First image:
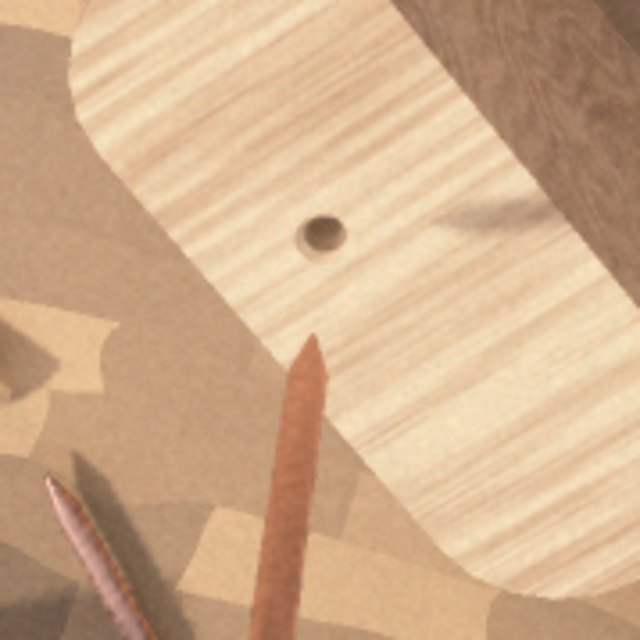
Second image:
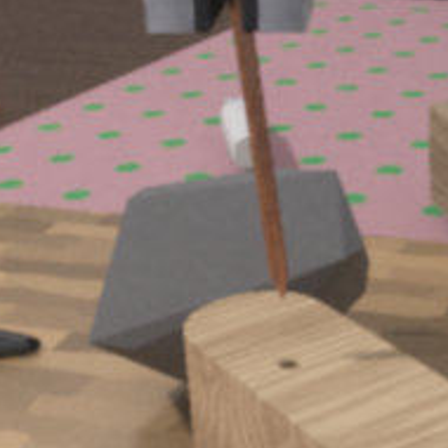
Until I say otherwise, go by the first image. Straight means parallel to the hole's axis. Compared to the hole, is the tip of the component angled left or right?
Right.

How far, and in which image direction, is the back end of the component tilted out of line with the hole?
4° to the left

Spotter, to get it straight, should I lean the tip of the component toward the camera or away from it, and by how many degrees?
Away from the camera, 4°

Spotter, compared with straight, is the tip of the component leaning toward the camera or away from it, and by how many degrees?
Toward the camera, 4°

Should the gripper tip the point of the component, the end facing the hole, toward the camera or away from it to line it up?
Away from it
